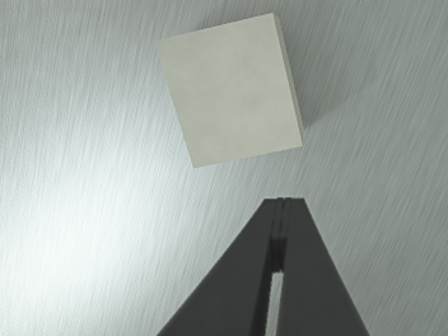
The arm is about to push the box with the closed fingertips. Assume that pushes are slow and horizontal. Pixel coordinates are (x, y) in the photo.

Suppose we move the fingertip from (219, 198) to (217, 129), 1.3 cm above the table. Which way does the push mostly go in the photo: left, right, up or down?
up

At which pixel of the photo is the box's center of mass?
(237, 90)

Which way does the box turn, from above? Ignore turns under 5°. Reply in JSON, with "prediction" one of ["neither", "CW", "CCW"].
{"prediction": "CW"}
